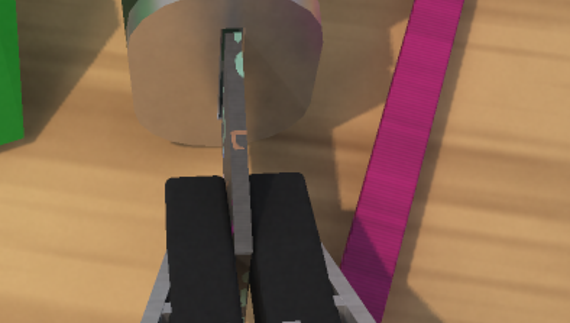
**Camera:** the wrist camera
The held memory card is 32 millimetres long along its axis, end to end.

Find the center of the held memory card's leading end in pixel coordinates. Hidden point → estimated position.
[230, 84]
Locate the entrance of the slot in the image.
[230, 77]
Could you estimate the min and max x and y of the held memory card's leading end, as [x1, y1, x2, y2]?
[221, 31, 241, 129]
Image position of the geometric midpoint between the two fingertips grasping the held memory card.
[234, 212]
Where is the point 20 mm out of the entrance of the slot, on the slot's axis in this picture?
[239, 207]
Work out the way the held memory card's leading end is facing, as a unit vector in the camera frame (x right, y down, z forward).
[-0.01, -0.89, 0.45]
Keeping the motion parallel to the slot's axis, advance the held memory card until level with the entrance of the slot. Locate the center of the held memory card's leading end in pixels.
[230, 77]
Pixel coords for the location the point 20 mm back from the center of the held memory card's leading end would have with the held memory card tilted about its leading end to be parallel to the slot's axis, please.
[240, 214]
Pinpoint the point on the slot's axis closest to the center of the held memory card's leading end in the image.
[230, 84]
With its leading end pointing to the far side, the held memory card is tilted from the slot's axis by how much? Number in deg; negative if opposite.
5
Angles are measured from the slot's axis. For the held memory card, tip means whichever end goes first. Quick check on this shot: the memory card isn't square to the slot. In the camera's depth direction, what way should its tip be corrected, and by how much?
Toward the camera, 5°
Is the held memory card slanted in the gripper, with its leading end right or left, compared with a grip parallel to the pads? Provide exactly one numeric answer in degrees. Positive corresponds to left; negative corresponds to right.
-1
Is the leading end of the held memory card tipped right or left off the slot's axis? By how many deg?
Right, 1°
